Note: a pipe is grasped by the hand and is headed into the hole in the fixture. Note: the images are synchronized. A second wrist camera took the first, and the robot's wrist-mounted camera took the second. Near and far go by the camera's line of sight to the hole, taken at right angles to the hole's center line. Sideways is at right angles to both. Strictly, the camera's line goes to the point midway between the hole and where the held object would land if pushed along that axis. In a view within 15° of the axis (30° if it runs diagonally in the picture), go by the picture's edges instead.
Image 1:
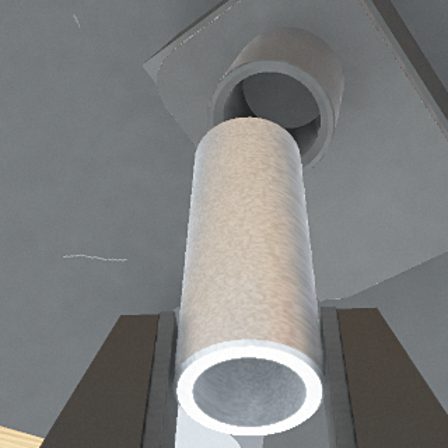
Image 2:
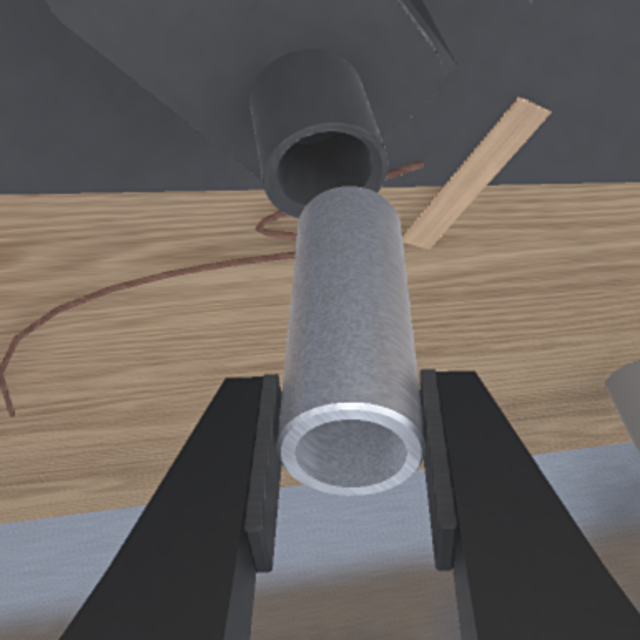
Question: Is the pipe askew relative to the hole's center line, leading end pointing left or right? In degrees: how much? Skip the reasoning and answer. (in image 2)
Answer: 9° right
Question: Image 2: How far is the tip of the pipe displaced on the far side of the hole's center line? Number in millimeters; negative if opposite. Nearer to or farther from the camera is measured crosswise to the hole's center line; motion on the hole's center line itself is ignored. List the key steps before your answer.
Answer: Image 2: leading end at (349, 230), hole at (326, 176)
Image 1: leading end at (247, 162), hole at (269, 122)
Let g be the gap along the axis, d the offset away from image 2's camera, and s the offset to the right in image 2
s ≈ 1.8 mm
In image 2 it looks 12.4 mm out along the axis: 0.67 g + 0.74 d - 0.01 s = 12.4
In image 1 it looks 9.4 mm out along the axis: 0.38 g - 0.78 d + 0.49 s = 9.4
Solving: g = 19.9 mm, d = -1.2 mm
So: -1.2
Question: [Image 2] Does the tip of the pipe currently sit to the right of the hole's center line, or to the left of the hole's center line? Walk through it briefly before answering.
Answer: Leading end at (349, 230), hole at (326, 176)
Gap along the axis ≈ 19.9 mm
Pushed straight in, it lands at (332, 170)
Its miss has a component of 7.6 px right
Scale that way ≈ 4.27 px/mm
Offset = 7.6 / 4.27 = 1.8 mm
So: right
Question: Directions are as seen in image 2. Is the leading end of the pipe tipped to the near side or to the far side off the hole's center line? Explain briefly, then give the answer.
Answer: If it were straight, the pipe would be seen about 47° from end-on
It's seen about 35° from end-on
Its rear end leans 47 - 35 = 12° to the near side, so its leading end points to the far side
So: far side
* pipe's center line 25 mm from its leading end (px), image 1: (248, 242)
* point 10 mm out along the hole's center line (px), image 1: (262, 138)
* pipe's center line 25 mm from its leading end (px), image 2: (349, 307)
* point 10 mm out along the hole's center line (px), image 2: (334, 205)
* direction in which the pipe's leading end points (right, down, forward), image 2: [0.03, -0.62, 0.78]
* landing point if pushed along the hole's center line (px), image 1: (263, 128)
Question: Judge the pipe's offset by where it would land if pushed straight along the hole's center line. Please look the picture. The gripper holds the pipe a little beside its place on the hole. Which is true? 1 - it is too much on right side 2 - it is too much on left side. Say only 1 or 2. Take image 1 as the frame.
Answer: 2
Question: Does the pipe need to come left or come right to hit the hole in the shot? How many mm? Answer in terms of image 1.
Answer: Right, 0.8 mm
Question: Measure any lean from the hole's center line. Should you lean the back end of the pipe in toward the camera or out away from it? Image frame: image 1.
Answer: toward
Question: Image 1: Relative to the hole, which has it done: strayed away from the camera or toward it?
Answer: away
